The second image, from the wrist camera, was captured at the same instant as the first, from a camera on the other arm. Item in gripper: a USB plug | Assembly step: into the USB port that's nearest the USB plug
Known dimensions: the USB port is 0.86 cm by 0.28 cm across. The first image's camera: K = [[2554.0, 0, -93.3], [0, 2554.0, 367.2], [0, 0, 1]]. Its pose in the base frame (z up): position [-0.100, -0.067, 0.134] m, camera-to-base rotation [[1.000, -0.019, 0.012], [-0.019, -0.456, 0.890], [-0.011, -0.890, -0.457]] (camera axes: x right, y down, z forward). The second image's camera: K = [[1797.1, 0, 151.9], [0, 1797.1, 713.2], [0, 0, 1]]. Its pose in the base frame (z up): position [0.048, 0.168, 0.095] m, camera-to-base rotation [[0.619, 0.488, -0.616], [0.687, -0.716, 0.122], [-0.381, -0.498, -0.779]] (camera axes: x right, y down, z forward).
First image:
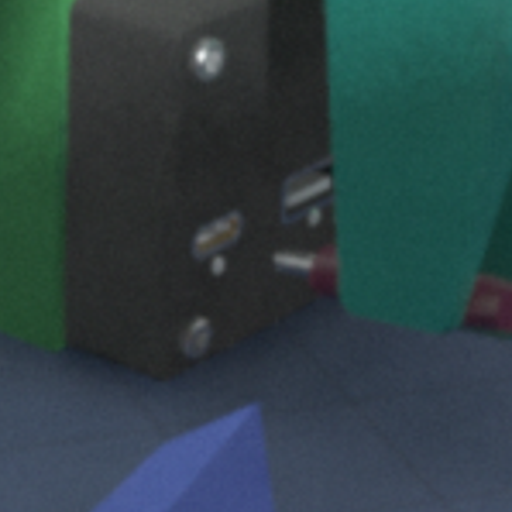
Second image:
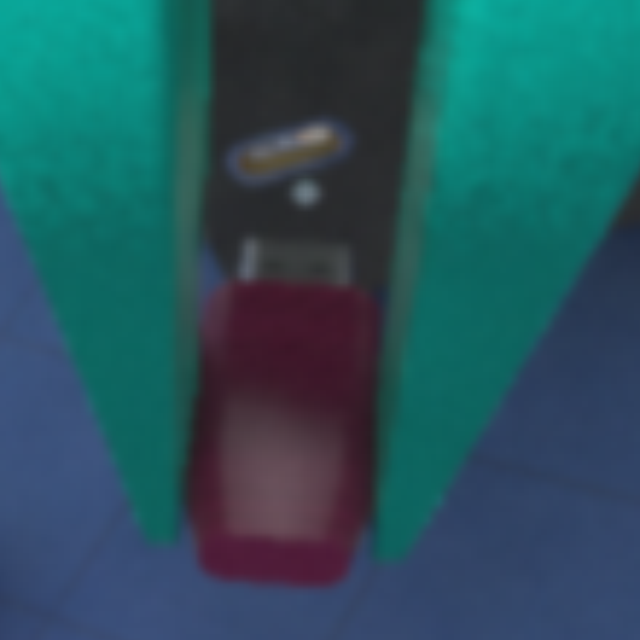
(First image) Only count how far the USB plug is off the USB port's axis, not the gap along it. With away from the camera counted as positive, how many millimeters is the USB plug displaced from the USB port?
0.8 mm
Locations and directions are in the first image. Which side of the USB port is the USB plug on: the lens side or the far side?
the far side
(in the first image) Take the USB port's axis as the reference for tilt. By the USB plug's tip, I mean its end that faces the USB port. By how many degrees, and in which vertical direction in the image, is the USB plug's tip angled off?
6° down
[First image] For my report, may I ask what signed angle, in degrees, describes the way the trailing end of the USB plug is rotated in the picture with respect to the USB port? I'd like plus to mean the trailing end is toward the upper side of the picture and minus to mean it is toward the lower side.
+6°
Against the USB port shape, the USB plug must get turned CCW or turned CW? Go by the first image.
CCW
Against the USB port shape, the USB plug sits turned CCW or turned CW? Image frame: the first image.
CW
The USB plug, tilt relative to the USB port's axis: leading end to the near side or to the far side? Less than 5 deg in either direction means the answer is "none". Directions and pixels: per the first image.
none
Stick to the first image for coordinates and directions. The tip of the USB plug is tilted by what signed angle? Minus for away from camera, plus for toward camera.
-4°
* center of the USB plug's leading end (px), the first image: (292, 261)
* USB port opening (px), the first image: (217, 235)
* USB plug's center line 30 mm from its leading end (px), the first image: (502, 307)
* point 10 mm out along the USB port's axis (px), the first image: (282, 257)
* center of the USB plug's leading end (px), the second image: (298, 252)
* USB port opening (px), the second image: (289, 152)
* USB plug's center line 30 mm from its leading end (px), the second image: (275, 535)
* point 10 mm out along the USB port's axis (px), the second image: (288, 240)
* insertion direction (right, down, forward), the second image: [0.05, -0.85, 0.52]
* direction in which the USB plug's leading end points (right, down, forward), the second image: [0.10, -0.79, 0.61]
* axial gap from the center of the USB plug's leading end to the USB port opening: 11.1 mm
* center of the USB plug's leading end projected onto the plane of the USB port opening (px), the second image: (298, 153)
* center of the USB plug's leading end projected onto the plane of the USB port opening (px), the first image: (220, 237)
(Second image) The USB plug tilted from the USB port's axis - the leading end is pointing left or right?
right
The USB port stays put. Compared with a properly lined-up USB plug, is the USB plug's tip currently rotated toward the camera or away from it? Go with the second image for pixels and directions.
The tip is rotated 6° away from the camera.
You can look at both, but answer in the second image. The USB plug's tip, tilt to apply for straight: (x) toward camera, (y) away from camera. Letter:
x
